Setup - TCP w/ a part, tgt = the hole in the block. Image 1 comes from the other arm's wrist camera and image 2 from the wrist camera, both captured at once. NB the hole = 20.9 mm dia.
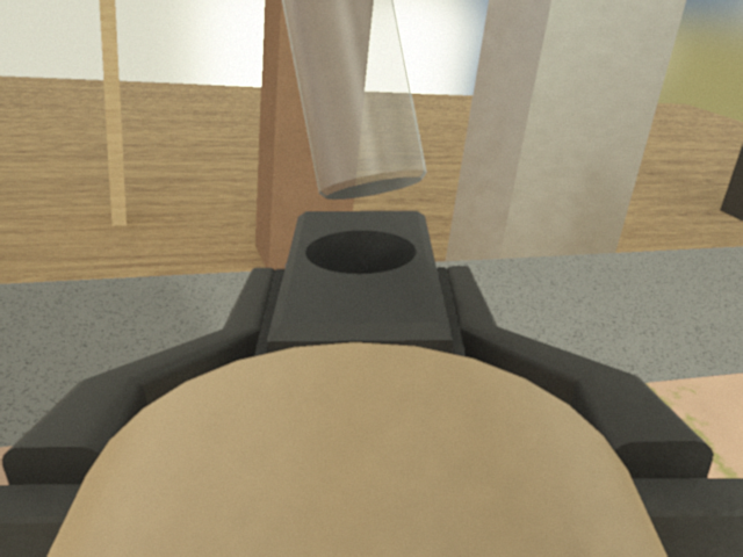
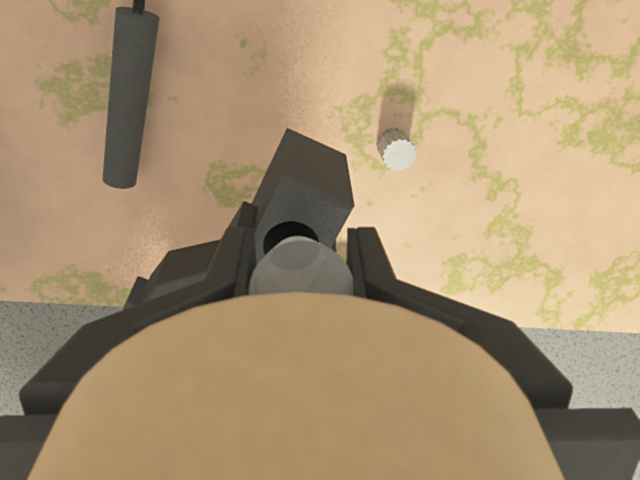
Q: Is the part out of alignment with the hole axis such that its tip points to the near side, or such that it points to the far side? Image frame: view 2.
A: Far side
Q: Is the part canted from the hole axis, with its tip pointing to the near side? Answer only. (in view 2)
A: No
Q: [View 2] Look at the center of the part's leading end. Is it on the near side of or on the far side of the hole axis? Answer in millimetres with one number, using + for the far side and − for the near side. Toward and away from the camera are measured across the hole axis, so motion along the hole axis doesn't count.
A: 0.5
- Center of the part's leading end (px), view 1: (373, 188)
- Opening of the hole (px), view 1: (360, 250)
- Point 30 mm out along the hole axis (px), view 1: (358, 88)
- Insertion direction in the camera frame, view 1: [0.01, 0.90, 0.43]
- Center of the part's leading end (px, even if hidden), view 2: (297, 264)
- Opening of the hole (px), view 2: (291, 246)
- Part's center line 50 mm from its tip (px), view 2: (299, 275)
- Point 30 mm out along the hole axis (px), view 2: (289, 292)
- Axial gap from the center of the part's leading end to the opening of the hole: 12.0 mm
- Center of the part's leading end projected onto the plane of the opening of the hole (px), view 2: (298, 247)
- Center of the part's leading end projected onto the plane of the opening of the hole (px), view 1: (374, 249)
